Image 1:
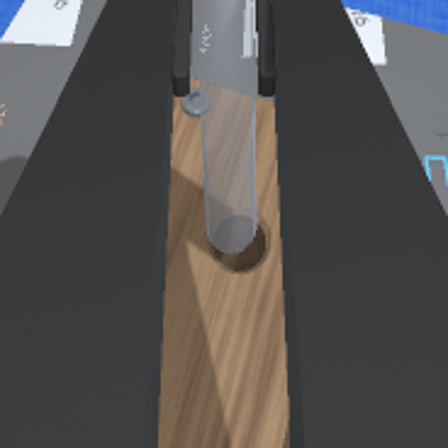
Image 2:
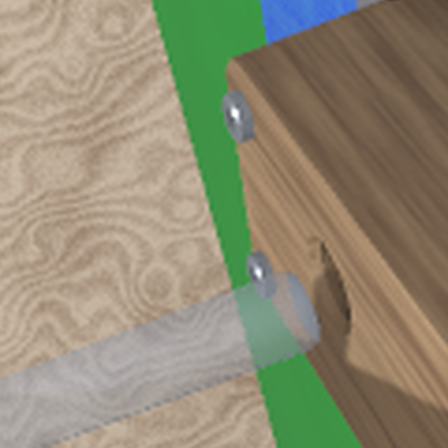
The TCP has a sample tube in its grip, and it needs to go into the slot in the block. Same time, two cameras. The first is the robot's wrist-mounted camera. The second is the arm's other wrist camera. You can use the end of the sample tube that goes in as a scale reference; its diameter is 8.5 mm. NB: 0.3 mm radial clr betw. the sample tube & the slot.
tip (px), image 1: [231, 228]
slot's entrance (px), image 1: [239, 238]
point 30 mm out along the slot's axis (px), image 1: [240, 121]
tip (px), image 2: [303, 307]
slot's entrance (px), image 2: [329, 284]
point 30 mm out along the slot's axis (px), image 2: [47, 384]
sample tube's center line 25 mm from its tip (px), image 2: [71, 395]
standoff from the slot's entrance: 2.9 mm
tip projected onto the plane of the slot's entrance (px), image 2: [332, 297]
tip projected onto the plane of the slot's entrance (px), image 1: [231, 239]

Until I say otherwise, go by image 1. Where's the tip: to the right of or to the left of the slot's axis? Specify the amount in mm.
left, 1.4 mm

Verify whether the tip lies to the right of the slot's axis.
no

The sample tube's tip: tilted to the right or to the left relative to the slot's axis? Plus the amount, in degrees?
right, 1°

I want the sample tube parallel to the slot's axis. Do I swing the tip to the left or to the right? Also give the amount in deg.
left, 1°

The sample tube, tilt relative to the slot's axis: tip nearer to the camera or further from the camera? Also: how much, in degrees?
further, 1°

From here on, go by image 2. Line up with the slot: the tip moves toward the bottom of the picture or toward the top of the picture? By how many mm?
up, 1.3 mm

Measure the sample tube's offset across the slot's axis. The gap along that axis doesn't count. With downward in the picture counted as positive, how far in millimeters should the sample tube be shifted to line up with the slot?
-1.3 mm
